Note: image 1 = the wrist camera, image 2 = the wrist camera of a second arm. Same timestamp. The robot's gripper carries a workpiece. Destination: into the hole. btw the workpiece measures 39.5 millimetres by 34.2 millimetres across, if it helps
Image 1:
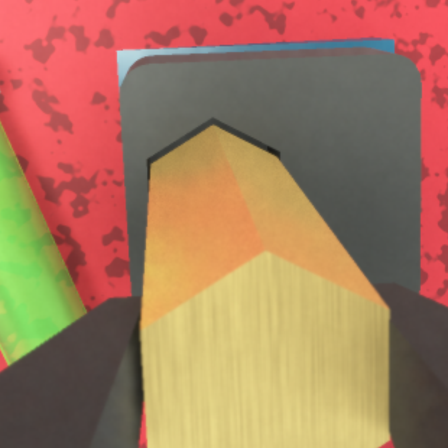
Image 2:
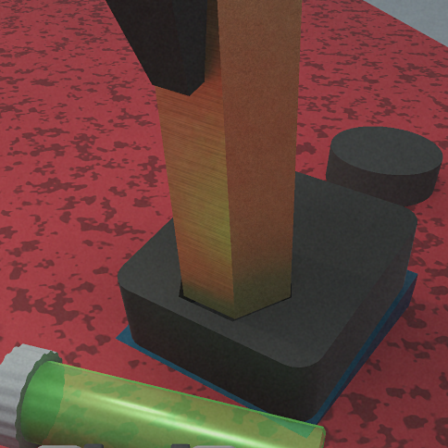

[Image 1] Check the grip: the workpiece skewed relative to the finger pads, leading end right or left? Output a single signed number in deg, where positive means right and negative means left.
-3.7
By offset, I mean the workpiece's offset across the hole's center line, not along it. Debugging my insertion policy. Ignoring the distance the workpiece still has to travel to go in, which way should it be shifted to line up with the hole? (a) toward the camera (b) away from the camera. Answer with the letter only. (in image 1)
a
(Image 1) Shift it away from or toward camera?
Toward
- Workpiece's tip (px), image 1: (215, 195)
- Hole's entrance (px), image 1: (215, 192)
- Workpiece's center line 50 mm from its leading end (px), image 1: (233, 260)
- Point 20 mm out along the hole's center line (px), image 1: (221, 214)
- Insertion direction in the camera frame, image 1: [-0.12, -0.16, 0.98]
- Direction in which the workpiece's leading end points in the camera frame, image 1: [-0.12, -0.16, 0.98]
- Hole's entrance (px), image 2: (236, 274)
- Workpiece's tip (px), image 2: (238, 274)
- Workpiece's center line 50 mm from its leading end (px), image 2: (232, 143)
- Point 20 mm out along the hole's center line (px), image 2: (233, 227)
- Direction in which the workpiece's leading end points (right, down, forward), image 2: [0.09, 0.64, 0.77]
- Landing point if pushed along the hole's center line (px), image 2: (238, 275)
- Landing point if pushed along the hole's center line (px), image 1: (215, 195)
